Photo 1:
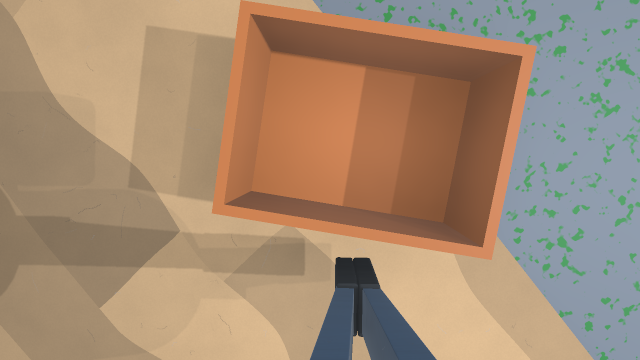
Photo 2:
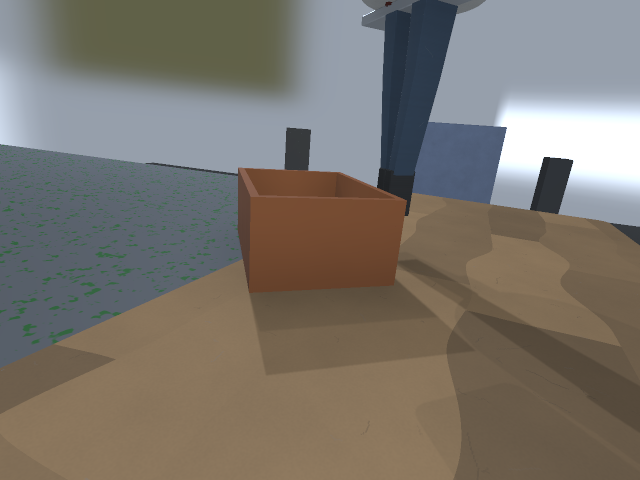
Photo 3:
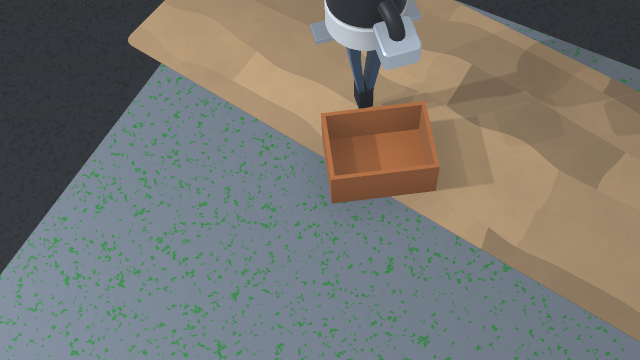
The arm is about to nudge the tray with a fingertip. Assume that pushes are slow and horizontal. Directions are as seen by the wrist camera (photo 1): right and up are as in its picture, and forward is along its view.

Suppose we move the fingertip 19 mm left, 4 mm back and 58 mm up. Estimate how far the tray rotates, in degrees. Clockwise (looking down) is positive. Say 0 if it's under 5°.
27

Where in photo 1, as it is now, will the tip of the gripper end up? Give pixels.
(308, 141)

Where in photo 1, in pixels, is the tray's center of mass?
(361, 136)

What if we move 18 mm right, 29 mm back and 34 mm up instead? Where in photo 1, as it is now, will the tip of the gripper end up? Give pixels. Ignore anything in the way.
(412, 203)

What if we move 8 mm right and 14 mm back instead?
(375, 289)
